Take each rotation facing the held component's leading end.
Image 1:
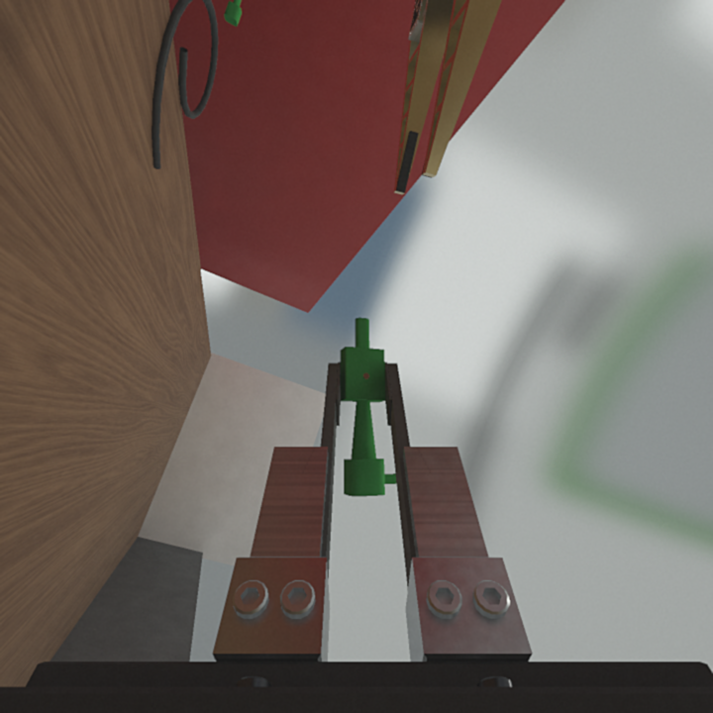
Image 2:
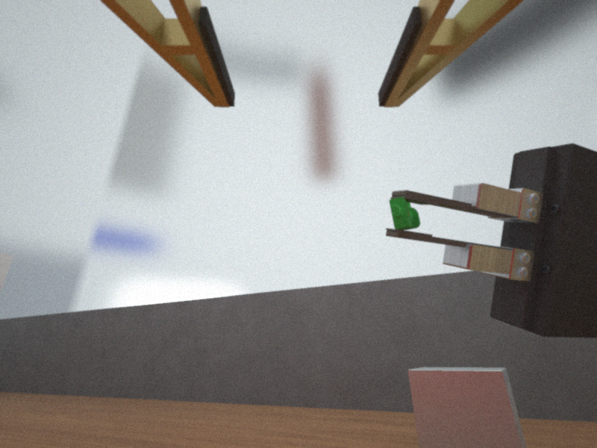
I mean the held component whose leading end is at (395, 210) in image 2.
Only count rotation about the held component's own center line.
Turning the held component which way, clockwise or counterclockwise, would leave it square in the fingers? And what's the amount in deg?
19 deg clockwise
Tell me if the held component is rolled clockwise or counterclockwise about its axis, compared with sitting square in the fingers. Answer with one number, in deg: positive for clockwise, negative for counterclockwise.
-19
